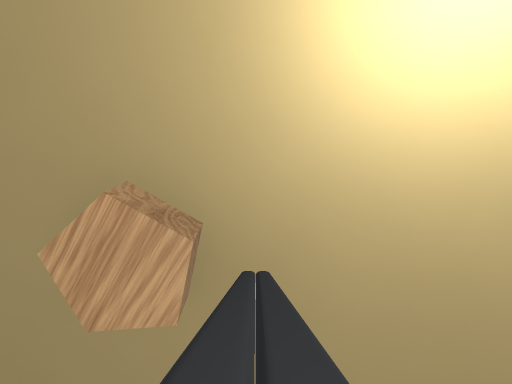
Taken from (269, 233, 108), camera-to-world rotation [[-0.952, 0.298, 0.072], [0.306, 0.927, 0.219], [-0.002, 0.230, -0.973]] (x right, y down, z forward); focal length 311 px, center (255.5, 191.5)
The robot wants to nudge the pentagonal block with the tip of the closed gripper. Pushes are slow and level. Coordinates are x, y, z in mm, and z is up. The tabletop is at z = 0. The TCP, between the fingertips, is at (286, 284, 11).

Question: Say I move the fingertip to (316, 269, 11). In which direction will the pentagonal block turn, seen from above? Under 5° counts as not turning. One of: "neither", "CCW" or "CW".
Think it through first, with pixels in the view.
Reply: The push goes from (255, 280) to (160, 266).
In the view, it goes mostly left.
The center of mass is at (130, 259).
The push's line passes through the center of mass.
Pushing left, through the center of mass, slides it with almost no turn.
Answer: neither

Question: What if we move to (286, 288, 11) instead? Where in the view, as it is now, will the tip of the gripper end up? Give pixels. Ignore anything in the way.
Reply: (259, 288)
